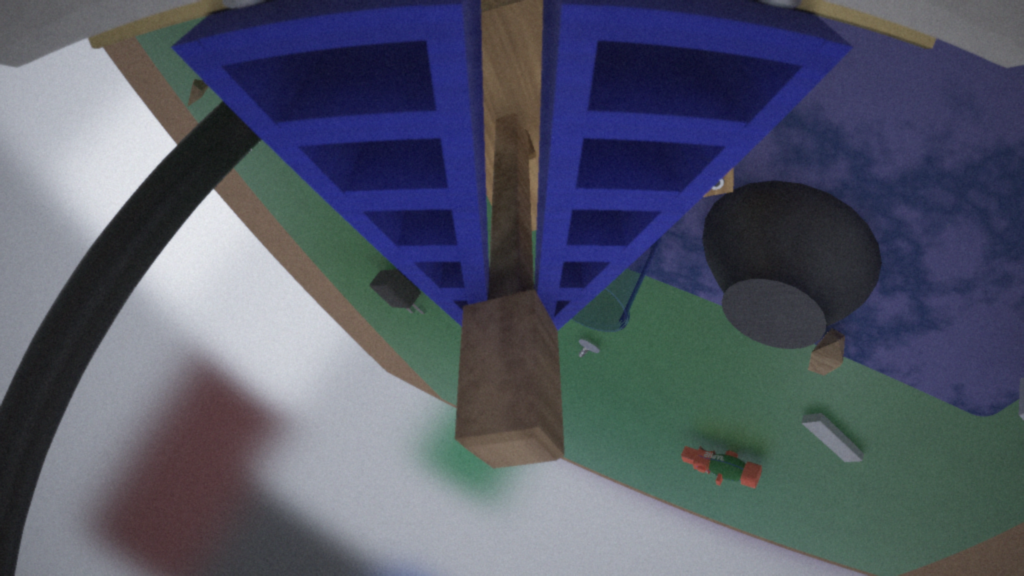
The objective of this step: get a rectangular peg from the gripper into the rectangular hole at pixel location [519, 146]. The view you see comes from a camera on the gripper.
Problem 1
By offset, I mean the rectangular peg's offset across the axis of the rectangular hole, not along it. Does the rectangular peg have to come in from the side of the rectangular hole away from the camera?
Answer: No
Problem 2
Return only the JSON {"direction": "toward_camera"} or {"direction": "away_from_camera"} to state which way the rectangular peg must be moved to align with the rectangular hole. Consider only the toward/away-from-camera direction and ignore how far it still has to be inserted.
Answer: {"direction": "away_from_camera"}
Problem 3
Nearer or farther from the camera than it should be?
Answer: nearer
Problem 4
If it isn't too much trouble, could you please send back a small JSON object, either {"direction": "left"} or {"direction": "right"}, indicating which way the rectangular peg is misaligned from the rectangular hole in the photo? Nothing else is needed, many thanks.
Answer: {"direction": "left"}
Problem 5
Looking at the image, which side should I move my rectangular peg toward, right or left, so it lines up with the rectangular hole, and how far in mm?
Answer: Right, 1.7 mm
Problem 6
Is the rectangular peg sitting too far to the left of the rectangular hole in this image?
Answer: Yes
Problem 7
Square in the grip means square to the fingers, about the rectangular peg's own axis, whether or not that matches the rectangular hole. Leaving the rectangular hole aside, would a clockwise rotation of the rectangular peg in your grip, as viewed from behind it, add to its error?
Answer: No
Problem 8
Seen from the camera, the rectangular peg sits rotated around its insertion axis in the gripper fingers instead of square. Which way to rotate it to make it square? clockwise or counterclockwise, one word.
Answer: clockwise
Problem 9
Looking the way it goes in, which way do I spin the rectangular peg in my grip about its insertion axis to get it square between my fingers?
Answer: Clockwise
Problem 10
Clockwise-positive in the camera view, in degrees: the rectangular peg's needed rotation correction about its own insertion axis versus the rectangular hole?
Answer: 4.3°
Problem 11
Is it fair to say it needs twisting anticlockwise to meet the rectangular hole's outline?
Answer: No
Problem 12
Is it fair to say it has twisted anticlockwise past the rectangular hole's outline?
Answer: Yes
